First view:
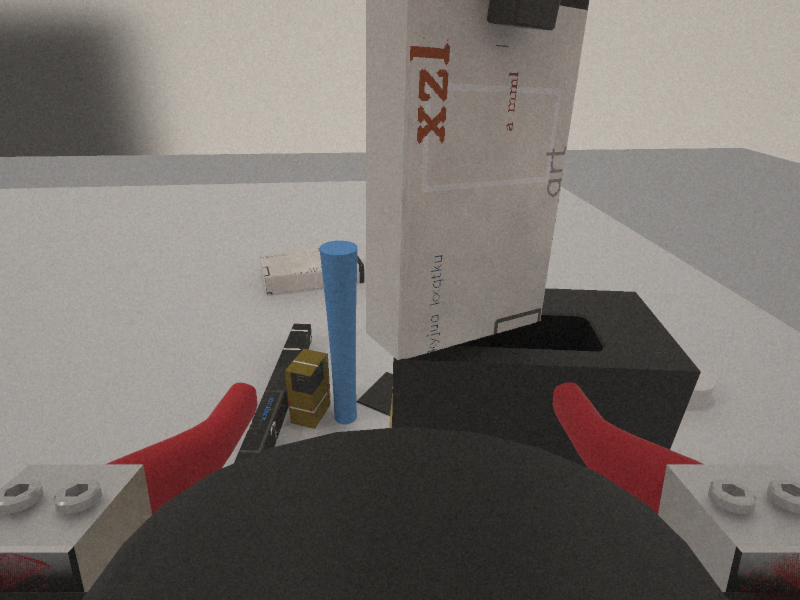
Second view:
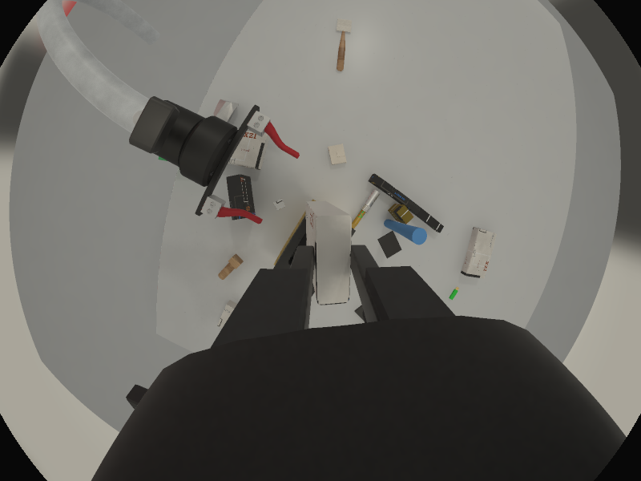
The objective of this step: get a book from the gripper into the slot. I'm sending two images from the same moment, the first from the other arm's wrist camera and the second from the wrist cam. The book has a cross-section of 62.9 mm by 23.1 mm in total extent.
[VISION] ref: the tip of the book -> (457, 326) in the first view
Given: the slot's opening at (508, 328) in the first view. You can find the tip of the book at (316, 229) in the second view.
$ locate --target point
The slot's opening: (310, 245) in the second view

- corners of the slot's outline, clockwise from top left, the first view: (421, 308), (586, 315), (606, 350), (421, 343)
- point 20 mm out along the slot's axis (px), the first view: (515, 279)
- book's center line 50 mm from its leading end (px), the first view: (469, 184)
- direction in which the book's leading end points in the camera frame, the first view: [-0.03, 0.92, 0.39]
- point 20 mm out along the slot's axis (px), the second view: (310, 249)
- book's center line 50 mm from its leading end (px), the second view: (322, 241)
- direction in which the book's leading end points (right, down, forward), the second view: [-0.12, -0.25, 0.96]
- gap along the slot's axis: 2.8 mm
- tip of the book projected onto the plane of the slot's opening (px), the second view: (316, 229)
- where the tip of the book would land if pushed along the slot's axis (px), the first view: (457, 332)
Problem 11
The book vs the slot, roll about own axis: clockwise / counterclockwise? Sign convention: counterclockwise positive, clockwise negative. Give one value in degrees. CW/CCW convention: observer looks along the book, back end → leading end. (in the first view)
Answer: +33.3
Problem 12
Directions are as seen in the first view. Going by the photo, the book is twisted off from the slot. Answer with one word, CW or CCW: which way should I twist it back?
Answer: CW
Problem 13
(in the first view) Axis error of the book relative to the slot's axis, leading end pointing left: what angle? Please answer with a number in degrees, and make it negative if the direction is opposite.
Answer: -1.0
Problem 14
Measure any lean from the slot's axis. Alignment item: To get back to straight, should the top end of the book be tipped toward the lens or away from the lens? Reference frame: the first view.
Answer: The top end should be tipped 5.9° toward the lens.
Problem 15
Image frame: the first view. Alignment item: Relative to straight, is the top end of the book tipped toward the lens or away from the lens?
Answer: The top end is tipped 5.9° away from the lens.
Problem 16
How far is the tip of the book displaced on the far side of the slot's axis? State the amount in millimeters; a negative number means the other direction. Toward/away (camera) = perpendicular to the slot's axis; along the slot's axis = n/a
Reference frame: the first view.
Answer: -7.6
